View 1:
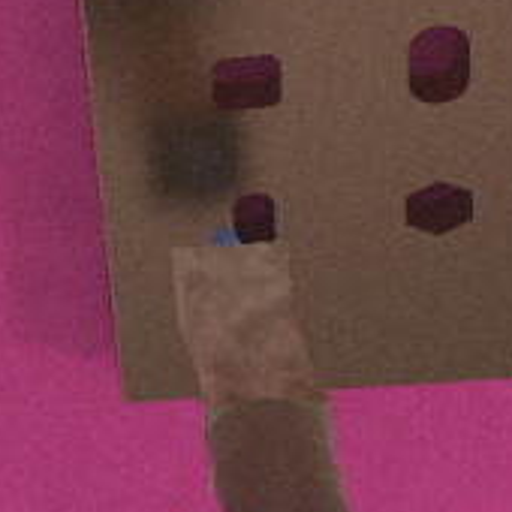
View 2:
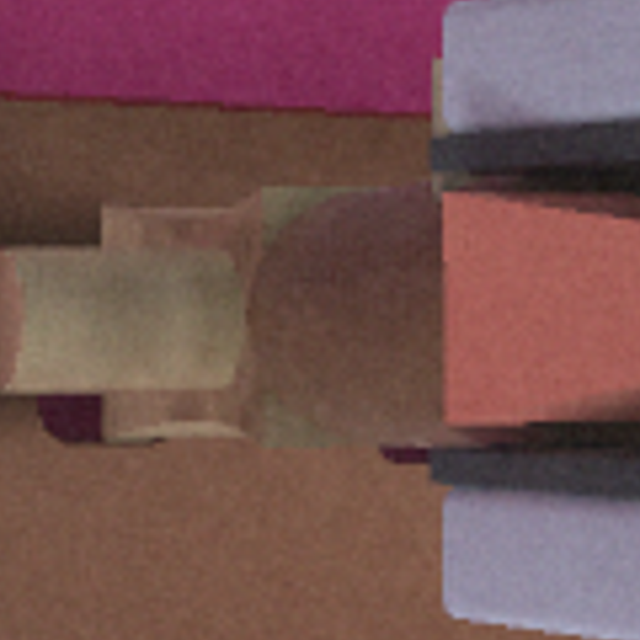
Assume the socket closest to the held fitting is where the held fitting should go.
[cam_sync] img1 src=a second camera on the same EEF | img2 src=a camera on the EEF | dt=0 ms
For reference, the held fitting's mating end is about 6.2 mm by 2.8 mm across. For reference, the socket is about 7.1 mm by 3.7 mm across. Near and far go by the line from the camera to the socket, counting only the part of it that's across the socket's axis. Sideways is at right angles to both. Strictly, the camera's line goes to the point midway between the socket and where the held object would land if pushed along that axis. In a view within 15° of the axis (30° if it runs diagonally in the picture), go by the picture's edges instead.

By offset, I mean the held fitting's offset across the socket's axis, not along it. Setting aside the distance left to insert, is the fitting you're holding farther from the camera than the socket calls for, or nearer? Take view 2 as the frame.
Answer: Farther
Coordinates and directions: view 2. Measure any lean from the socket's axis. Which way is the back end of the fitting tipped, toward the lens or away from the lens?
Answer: Toward the lens
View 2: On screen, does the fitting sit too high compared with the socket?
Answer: Yes
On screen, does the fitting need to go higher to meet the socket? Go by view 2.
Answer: No
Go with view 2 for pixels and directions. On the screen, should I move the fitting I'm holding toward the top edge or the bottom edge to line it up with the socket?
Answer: bottom
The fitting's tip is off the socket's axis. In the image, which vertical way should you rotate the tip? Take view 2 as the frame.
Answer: Up
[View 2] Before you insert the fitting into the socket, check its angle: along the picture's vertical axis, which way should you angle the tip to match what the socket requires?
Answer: Up
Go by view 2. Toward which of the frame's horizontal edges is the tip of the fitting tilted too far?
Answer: Toward the bottom edge
